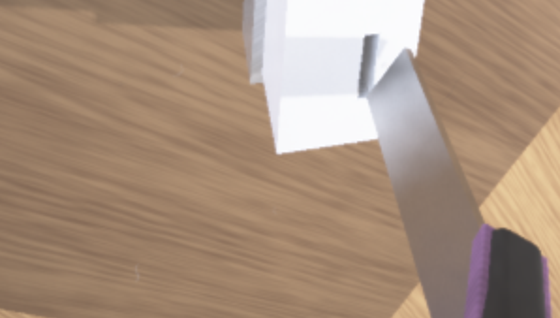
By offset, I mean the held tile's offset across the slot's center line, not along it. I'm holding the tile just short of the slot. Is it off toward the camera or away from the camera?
It's off away from the camera.
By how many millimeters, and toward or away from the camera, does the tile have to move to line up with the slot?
2.8 mm toward the camera.
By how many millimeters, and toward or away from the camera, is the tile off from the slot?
2.8 mm away from the camera.
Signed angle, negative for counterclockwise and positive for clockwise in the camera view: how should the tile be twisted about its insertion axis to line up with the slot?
-27.9°
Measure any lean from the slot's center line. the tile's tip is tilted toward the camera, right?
yes
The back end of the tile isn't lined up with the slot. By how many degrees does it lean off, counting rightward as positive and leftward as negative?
-4.3°
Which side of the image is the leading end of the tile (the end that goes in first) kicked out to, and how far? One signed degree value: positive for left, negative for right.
-4.3°
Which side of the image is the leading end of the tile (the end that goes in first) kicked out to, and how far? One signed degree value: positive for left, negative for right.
-4.3°
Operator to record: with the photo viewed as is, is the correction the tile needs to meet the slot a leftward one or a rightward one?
Leftward
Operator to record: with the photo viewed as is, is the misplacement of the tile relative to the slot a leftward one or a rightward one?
Rightward
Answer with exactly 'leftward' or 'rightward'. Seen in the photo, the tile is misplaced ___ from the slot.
rightward
